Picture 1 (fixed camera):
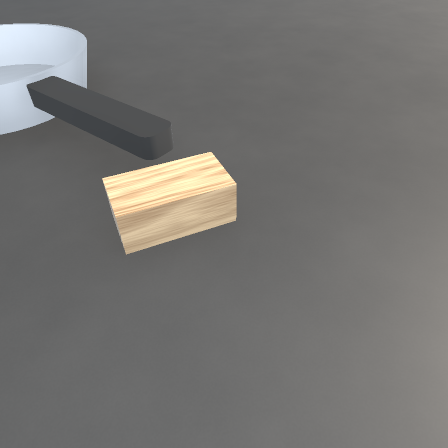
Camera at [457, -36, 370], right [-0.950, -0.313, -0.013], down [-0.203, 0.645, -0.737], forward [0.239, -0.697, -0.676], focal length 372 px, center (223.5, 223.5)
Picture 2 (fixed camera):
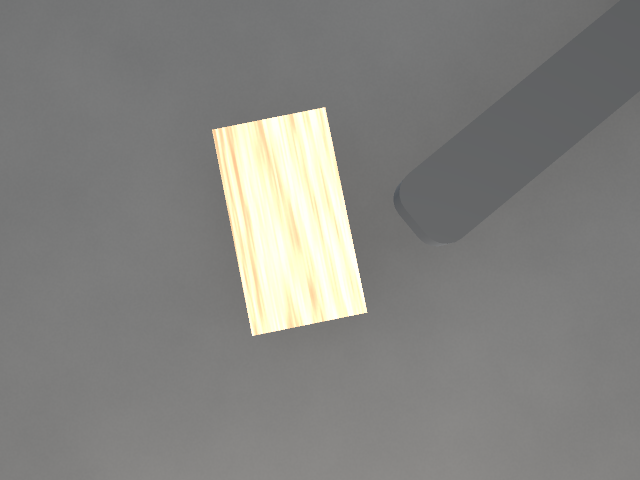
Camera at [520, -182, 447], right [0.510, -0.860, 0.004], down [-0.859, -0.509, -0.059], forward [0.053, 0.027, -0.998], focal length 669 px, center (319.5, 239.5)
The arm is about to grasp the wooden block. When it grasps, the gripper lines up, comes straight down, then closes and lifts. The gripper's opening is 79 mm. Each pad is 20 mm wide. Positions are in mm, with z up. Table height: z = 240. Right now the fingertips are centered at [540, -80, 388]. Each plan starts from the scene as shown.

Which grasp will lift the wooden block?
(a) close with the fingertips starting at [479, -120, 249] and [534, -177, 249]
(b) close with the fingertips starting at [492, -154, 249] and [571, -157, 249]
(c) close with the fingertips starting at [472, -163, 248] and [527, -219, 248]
(b)

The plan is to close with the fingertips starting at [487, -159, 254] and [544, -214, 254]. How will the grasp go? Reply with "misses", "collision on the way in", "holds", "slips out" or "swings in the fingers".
collision on the way in

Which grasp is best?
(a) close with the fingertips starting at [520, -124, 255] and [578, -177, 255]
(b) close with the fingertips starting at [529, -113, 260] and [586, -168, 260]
(a)

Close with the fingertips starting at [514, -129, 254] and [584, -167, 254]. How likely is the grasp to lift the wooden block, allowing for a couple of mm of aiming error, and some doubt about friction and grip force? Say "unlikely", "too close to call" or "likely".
likely
